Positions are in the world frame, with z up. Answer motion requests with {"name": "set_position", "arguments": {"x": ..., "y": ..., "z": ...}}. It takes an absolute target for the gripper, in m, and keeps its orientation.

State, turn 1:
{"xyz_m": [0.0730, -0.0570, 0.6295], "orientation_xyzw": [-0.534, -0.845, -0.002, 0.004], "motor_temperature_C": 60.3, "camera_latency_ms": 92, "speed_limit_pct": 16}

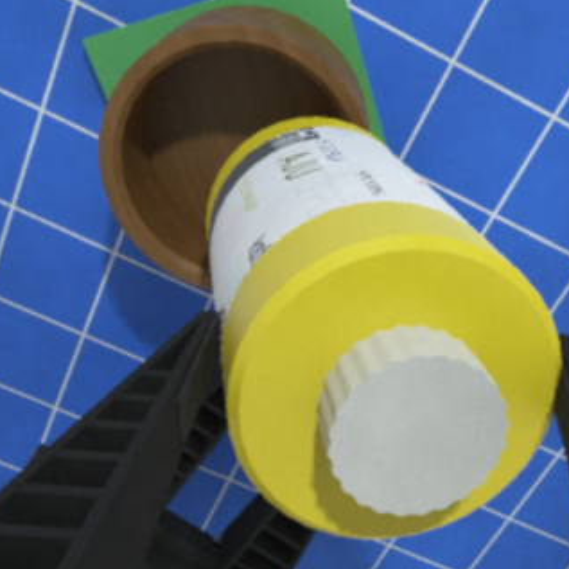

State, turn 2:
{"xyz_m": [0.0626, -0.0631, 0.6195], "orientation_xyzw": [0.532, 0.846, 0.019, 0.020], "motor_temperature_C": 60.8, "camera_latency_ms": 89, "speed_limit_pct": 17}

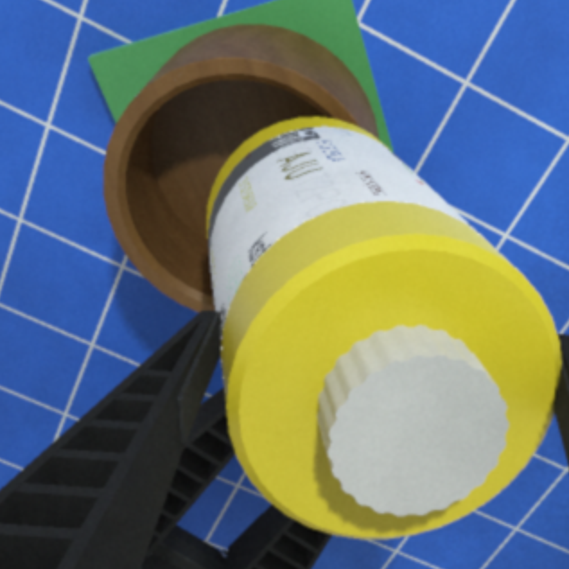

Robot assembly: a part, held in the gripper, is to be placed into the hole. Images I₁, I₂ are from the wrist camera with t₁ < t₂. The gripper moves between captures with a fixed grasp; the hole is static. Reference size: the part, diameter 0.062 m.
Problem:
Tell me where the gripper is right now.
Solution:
[0.0626, -0.0631, 0.6195]

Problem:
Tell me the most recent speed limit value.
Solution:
17%

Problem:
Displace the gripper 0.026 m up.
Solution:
{"name": "set_position", "arguments": {"x": 0.0626, "y": -0.0631, "z": 0.6455}}
